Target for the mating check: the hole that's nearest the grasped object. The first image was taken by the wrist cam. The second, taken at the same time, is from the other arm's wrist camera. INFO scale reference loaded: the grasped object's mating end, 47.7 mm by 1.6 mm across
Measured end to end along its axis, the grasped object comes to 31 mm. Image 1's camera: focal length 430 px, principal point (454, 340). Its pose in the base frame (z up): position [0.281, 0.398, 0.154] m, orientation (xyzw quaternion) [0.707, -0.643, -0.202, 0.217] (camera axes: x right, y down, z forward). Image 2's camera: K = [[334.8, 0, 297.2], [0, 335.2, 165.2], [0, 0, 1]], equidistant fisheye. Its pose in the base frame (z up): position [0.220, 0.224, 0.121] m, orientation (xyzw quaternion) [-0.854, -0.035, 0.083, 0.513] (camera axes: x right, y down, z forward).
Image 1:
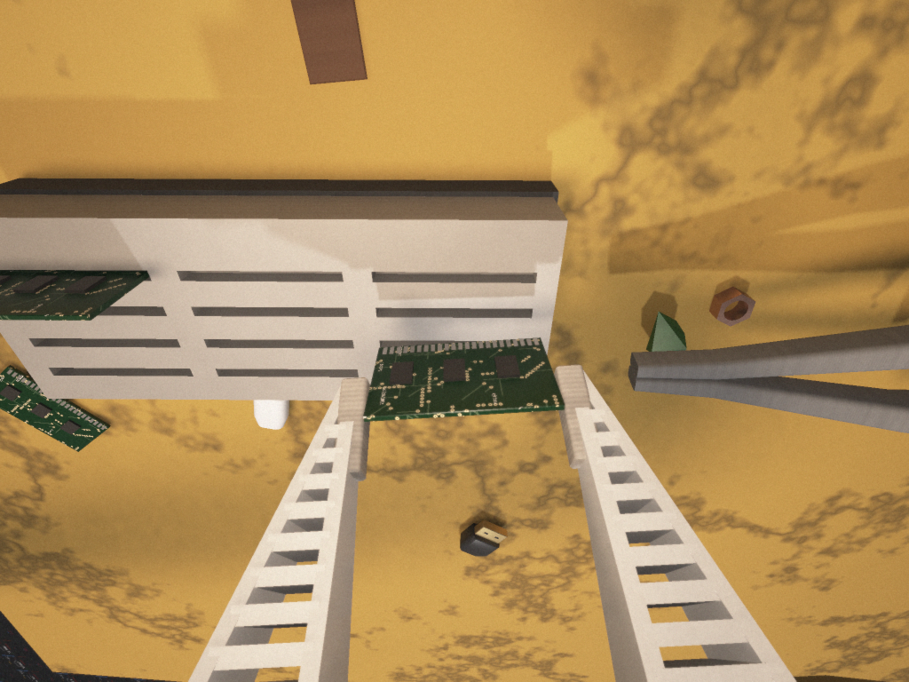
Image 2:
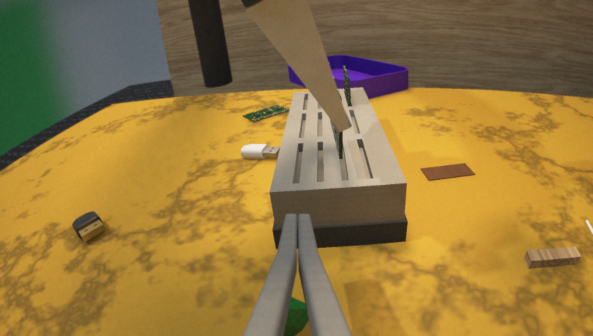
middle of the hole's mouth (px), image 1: (454, 313)
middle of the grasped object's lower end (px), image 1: (459, 344)
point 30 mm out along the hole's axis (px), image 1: (453, 372)
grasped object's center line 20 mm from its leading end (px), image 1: (462, 386)
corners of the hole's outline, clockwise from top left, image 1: (375, 307), (532, 308), (531, 318), (376, 317)
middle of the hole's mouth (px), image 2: (342, 158)
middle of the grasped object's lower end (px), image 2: (335, 138)
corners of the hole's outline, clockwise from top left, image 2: (337, 140), (342, 140), (348, 180), (341, 180)
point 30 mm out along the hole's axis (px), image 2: (339, 107)
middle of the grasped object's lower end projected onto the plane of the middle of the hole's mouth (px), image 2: (337, 159)
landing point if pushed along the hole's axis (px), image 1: (459, 321)
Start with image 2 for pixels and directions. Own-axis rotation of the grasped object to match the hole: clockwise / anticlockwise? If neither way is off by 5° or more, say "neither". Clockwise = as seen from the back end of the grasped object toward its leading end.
neither
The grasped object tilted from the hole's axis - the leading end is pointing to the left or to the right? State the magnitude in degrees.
left, 2°
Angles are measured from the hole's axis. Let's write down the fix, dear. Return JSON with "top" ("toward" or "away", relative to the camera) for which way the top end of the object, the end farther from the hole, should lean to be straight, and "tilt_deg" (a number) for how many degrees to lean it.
{"top": "away", "tilt_deg": 2}
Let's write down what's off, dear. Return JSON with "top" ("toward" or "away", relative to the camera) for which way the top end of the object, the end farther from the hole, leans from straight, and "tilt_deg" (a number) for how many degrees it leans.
{"top": "toward", "tilt_deg": 2}
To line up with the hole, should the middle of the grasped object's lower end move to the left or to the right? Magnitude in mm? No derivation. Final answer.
right, 3.0 mm
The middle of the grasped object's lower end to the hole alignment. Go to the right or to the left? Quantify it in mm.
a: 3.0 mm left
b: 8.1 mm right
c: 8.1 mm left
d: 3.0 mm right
d
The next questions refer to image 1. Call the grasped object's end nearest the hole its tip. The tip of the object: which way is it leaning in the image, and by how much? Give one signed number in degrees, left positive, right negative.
2°
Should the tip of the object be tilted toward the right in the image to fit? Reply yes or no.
yes
